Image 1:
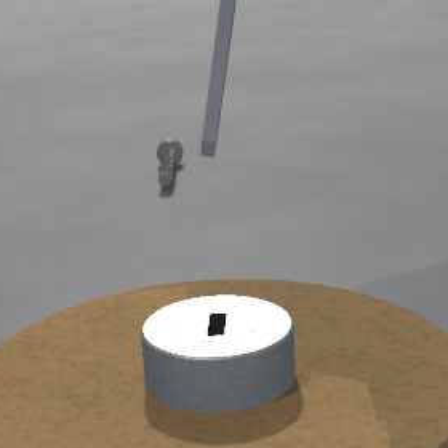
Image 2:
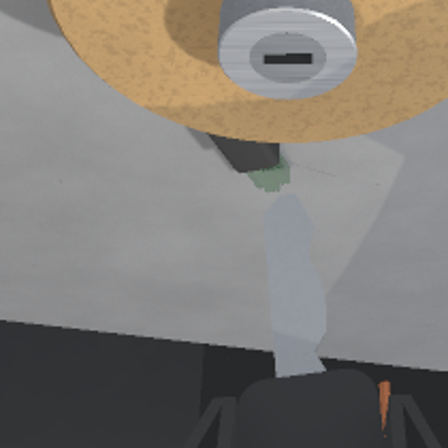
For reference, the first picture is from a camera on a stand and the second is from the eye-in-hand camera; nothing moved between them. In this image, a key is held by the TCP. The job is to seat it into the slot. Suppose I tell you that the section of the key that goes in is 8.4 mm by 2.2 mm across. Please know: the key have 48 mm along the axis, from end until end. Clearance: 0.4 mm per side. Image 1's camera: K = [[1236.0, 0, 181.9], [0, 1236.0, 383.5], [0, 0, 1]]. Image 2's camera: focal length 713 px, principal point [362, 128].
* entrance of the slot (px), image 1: [217, 324]
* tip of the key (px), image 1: [207, 155]
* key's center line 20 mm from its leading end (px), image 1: [225, 26]
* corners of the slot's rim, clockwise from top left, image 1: [210, 313], [226, 313], [224, 335], [206, 336]
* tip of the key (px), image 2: [287, 196]
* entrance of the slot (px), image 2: [287, 58]
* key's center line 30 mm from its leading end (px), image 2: [306, 390]
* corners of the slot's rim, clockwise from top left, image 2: [263, 53], [312, 53], [312, 63], [263, 63]
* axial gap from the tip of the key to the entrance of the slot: 30 mm
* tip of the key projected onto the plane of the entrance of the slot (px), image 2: [287, 58]
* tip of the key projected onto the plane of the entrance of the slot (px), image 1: [216, 324]
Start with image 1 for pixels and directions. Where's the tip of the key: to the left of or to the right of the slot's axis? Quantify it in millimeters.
0 mm
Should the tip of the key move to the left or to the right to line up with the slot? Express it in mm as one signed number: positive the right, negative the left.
0
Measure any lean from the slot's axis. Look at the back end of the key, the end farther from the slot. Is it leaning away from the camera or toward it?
Away
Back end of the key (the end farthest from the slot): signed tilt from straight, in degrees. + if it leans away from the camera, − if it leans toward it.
4°
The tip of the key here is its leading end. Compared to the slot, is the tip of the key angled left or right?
Left.
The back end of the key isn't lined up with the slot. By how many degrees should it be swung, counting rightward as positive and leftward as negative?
-11°
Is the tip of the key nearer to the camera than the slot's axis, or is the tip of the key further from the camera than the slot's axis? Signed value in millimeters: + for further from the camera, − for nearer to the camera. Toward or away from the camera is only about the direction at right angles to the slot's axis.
0
